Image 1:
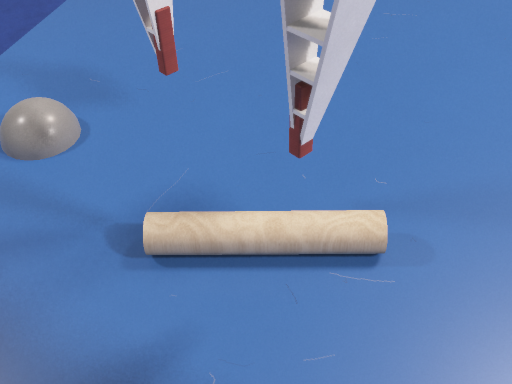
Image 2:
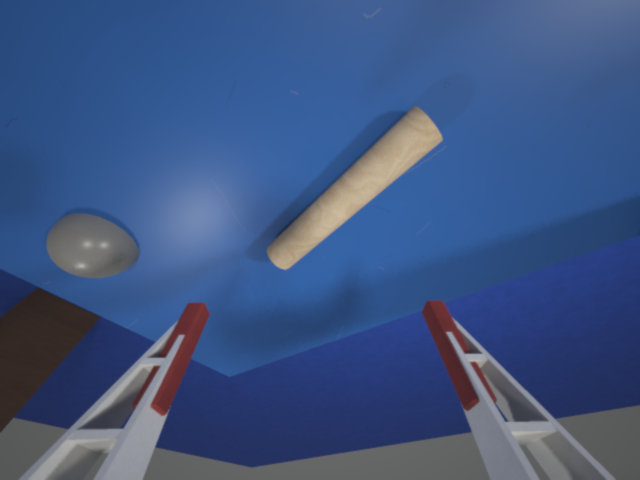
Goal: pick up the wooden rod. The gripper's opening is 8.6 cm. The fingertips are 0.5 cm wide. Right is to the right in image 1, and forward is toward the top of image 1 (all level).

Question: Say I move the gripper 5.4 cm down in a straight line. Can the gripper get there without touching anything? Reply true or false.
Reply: true
